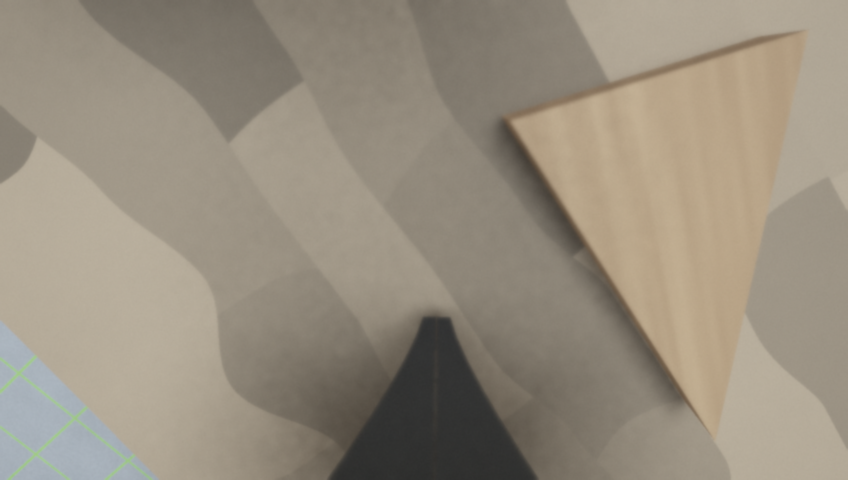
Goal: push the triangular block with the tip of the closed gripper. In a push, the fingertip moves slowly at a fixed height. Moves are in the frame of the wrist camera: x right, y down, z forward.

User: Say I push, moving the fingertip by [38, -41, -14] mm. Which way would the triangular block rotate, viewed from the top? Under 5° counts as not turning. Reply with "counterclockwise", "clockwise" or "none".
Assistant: clockwise

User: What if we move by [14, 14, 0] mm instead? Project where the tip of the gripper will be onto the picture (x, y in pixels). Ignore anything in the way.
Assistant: [498, 386]
